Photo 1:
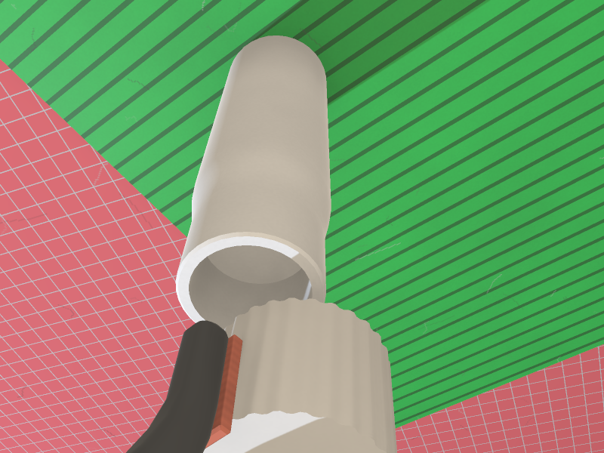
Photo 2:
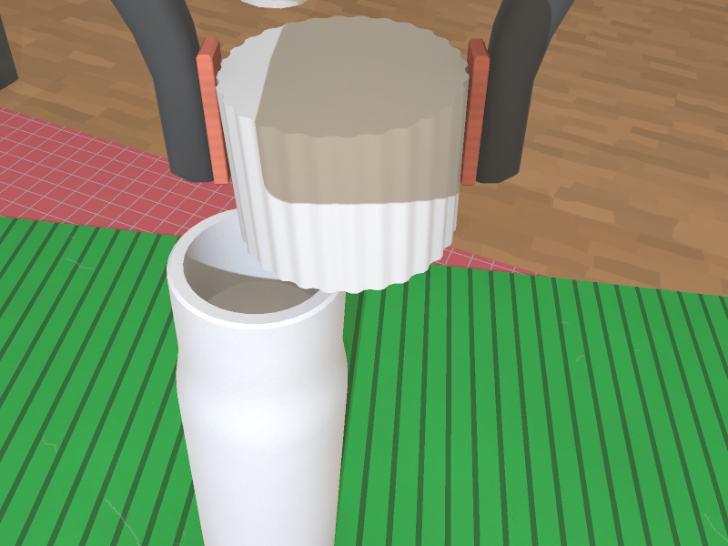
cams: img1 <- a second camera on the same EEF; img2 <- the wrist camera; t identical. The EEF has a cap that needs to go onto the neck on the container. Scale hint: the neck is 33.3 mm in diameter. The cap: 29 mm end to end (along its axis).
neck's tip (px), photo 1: (250, 294)
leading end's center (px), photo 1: (301, 366)
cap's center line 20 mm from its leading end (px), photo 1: (294, 443)
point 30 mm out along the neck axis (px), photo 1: (236, 407)
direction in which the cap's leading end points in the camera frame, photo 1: [0.06, -0.52, 0.85]
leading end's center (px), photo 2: (348, 218)
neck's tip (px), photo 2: (258, 260)
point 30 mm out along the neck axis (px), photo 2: (252, 120)
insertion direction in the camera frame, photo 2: [-0.07, 0.72, 0.69]
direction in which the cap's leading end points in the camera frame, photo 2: [0.02, 0.73, 0.68]
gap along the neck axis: 10 mm
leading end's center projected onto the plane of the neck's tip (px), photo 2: (345, 261)
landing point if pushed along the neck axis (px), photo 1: (302, 331)
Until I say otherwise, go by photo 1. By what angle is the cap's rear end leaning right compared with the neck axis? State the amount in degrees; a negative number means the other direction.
-3
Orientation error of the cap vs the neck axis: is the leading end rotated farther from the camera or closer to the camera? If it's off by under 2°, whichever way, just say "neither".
farther
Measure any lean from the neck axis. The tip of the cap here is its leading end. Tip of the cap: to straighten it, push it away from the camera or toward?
Toward
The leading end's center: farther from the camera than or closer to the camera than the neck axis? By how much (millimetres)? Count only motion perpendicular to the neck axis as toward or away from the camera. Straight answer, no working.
farther, 11 mm
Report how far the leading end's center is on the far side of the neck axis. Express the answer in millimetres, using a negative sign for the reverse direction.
11
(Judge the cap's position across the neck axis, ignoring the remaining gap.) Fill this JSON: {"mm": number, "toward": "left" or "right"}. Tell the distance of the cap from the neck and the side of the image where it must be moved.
{"mm": 12, "toward": "left"}
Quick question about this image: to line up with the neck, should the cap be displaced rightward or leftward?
It should be displaced leftward.
